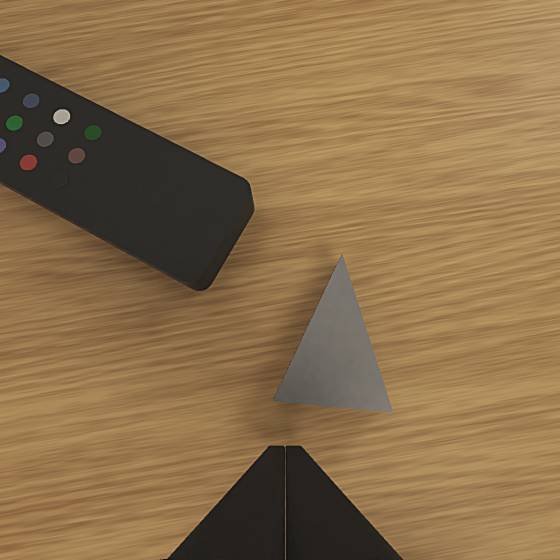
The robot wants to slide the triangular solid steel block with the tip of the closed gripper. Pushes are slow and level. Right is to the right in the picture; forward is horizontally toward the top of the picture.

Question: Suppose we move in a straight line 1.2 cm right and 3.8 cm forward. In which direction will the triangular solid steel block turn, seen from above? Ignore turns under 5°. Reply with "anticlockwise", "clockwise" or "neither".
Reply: clockwise

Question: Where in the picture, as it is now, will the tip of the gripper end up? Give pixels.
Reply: (314, 348)

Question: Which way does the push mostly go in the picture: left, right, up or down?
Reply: up

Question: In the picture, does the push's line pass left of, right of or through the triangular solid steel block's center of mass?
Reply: Left of it
